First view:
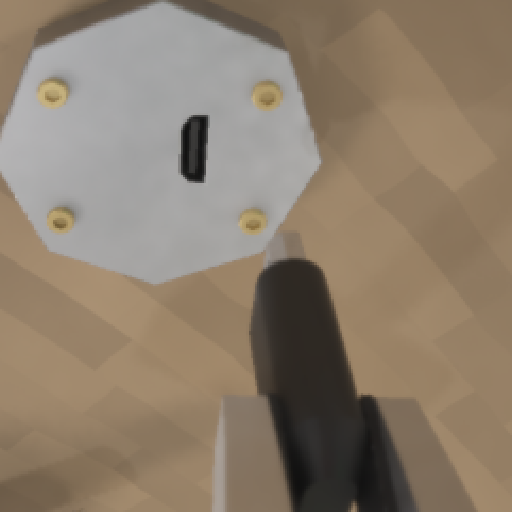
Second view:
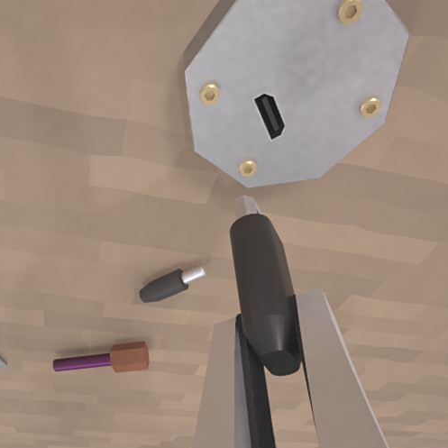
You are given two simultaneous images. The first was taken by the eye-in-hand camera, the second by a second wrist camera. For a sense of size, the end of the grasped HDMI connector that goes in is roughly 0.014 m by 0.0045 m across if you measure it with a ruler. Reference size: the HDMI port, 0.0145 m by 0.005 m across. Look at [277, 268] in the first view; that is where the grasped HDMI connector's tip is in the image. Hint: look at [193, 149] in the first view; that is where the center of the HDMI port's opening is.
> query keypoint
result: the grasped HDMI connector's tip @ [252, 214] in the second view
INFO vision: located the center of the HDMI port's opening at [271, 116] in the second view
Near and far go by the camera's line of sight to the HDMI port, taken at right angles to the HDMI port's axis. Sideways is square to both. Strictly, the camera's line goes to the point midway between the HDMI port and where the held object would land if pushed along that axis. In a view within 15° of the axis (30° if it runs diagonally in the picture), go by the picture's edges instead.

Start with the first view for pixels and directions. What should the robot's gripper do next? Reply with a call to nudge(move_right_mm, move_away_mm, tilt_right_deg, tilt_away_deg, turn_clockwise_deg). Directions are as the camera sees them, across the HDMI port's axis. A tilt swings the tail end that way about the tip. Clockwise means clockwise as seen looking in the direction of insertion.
nudge(-10.1, -2.8, 0, 0, 0)
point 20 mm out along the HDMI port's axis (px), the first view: [201, 208]
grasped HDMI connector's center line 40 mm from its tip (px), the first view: [320, 480]
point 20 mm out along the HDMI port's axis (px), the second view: [282, 158]
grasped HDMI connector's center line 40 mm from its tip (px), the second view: [277, 347]
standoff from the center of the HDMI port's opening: 35 mm
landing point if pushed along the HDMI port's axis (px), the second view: [237, 132]
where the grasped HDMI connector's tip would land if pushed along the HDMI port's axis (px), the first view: [250, 153]
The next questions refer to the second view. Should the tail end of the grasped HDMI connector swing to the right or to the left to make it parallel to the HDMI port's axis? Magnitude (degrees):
0°
